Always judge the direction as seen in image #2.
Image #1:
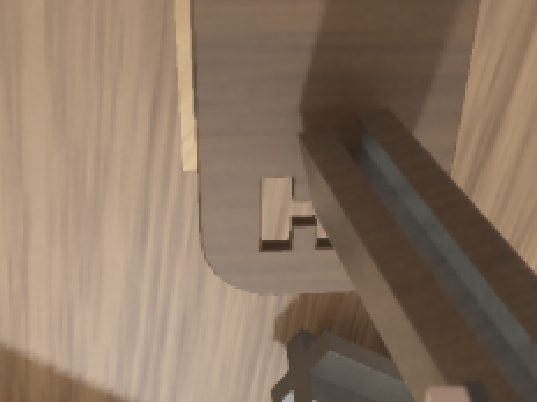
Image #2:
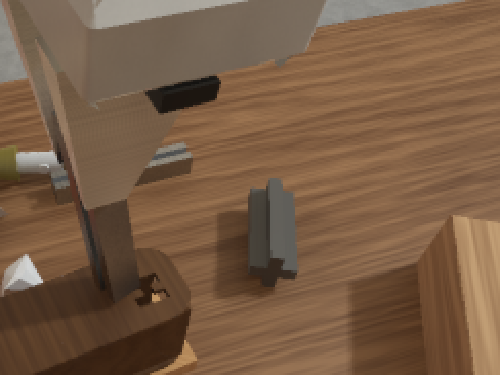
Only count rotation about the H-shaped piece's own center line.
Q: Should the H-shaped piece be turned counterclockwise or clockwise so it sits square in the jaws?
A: Clockwise
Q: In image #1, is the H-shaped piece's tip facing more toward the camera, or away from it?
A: Away
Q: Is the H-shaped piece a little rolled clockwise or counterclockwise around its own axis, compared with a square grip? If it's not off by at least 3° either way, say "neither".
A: Counterclockwise
